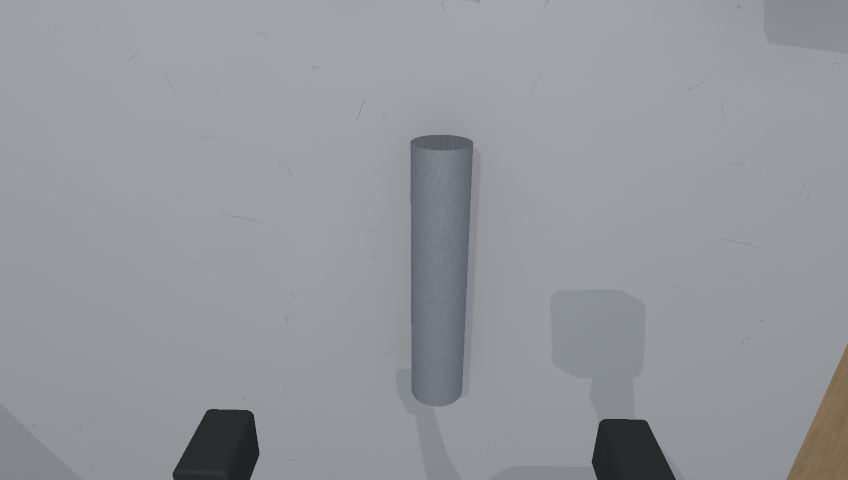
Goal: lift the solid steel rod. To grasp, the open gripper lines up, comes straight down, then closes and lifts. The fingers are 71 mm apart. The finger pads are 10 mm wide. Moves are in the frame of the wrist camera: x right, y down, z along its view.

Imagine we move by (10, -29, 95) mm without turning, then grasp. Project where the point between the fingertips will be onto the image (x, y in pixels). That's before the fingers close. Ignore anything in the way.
(450, 272)

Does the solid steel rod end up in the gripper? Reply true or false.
true
